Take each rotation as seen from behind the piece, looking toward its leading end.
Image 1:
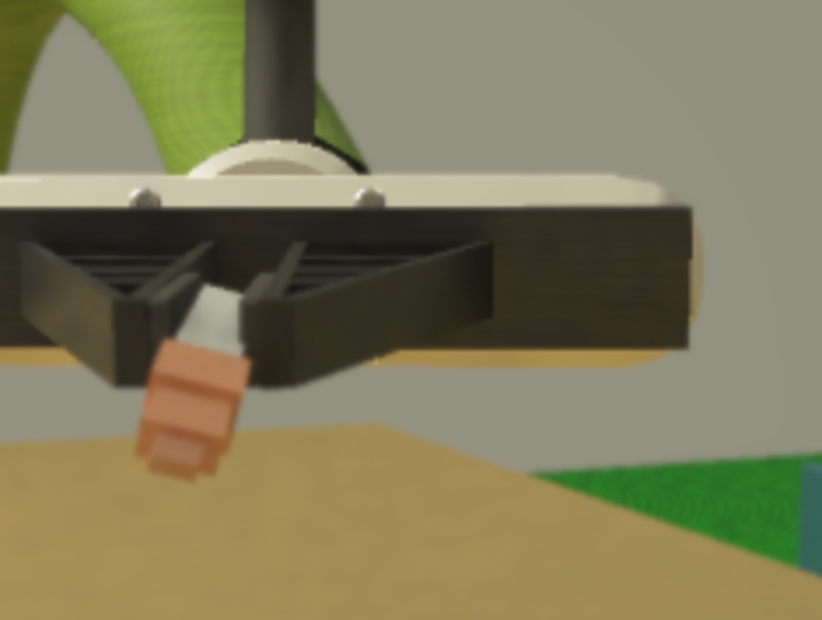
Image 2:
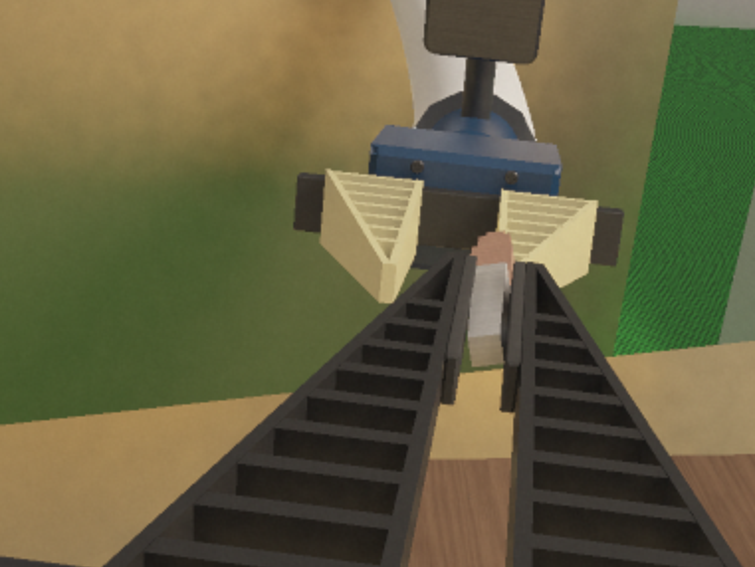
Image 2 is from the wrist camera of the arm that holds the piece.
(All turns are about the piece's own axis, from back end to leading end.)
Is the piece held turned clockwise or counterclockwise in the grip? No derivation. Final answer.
Counterclockwise
